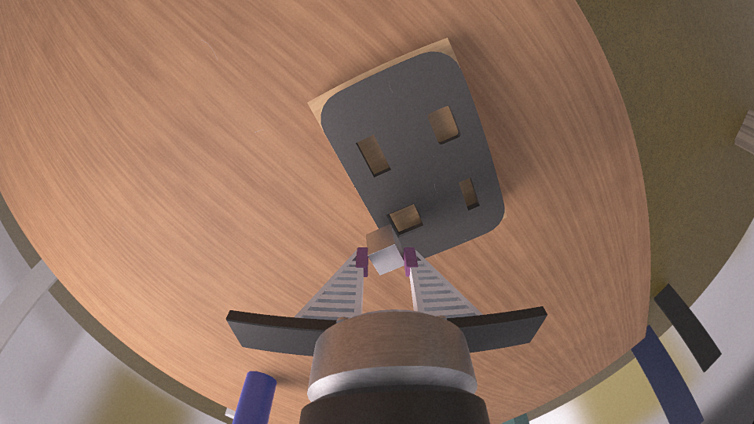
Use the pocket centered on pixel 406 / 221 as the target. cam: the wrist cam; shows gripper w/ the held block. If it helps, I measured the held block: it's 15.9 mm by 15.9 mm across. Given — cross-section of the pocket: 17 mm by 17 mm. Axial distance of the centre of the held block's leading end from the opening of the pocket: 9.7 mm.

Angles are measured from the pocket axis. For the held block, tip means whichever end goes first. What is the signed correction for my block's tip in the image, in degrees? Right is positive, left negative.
4°

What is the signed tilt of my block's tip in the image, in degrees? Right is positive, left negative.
-4°

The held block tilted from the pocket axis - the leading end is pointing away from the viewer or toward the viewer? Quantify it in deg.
1 deg away

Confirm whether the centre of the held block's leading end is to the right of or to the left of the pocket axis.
Left

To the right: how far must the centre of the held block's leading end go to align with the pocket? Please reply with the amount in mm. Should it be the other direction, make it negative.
+15

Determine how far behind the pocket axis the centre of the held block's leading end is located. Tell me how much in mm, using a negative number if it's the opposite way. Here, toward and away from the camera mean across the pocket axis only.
+5

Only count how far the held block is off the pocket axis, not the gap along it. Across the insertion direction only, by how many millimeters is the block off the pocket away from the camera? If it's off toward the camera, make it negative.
+5 mm

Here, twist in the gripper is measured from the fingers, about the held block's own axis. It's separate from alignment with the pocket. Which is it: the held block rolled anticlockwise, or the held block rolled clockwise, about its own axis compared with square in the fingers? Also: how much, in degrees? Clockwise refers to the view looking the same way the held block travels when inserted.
25 deg anticlockwise

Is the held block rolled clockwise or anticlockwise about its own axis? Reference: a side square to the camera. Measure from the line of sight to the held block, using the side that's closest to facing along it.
Anticlockwise
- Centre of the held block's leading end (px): (383, 239)
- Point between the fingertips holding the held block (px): (385, 252)
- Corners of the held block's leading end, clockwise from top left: (365, 234), (390, 223), (400, 243), (377, 253)
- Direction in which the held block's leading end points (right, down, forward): [-0.07, -0.44, 0.90]
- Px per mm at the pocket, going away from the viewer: 1.4
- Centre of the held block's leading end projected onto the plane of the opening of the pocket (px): (383, 230)
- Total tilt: 4 deg
